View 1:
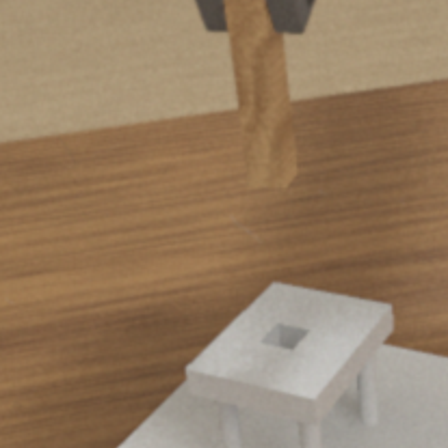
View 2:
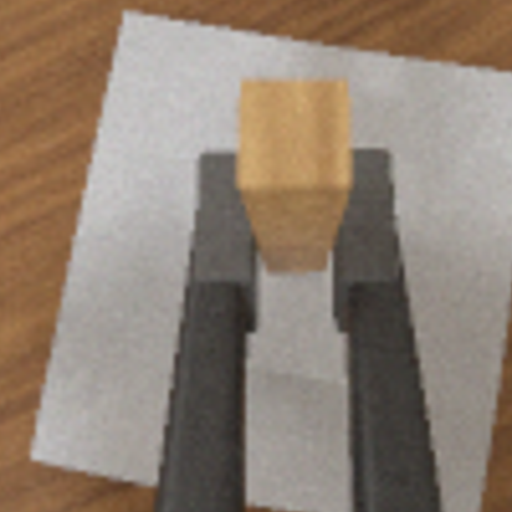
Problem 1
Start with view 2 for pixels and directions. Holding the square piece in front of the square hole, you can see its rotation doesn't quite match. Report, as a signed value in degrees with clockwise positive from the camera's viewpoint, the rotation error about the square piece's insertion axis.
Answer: -10 degrees
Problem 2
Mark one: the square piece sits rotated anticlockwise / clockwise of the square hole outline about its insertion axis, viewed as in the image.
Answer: anticlockwise
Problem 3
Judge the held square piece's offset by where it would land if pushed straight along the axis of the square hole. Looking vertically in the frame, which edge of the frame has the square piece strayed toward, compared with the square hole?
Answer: The bottom edge
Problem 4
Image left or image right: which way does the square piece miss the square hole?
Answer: Image left
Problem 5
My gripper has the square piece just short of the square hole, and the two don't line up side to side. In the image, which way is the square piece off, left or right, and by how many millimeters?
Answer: Left, 0.9 mm
